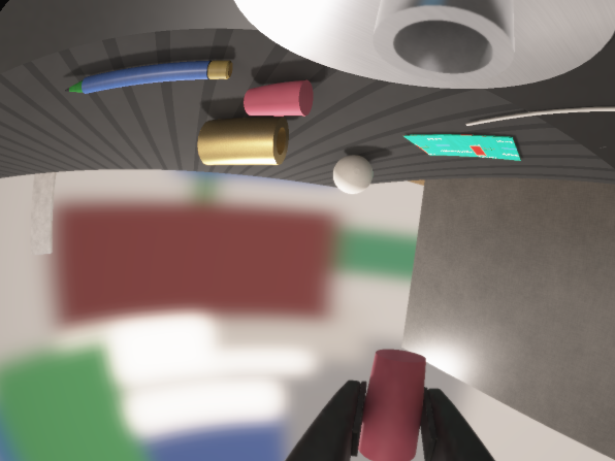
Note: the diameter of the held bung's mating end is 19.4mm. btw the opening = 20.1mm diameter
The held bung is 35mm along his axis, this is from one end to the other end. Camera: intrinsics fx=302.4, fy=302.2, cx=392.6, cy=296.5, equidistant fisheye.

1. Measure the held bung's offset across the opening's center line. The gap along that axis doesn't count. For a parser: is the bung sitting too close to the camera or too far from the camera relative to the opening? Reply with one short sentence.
It is too far from the camera.
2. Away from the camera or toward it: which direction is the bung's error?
Away from the camera.
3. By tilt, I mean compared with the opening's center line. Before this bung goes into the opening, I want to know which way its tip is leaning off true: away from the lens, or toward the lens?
Away from the lens
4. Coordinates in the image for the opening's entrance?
(443, 49)
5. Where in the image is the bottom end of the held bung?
(401, 355)
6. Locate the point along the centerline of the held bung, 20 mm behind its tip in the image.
(392, 411)
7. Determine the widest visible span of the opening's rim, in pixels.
101
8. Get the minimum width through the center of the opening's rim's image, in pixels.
52
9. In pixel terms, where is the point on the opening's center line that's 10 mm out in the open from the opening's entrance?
(438, 89)
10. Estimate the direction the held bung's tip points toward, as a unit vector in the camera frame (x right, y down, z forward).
[0.13, -0.99, -0.04]
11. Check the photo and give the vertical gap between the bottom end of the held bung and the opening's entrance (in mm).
77.5
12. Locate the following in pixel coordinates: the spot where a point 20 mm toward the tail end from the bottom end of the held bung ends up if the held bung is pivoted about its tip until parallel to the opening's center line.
(393, 407)
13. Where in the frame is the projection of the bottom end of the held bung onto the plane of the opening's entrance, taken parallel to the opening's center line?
(434, 111)
